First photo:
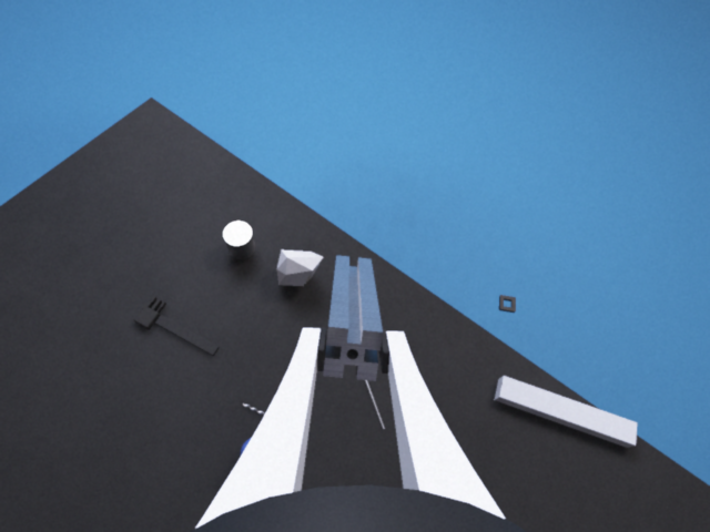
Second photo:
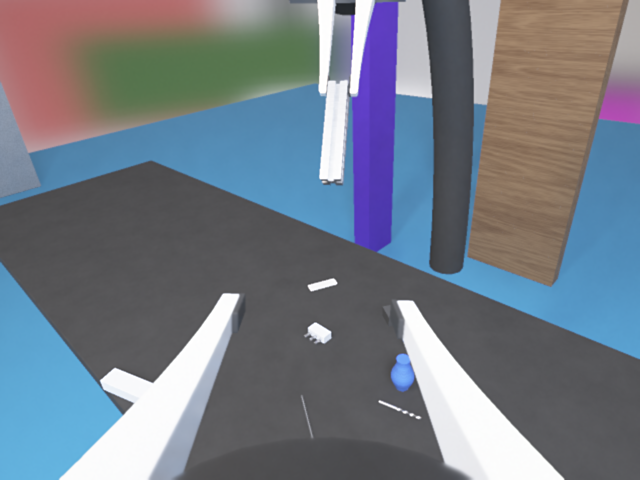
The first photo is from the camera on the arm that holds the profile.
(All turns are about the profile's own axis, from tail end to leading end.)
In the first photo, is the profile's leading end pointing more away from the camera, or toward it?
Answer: away
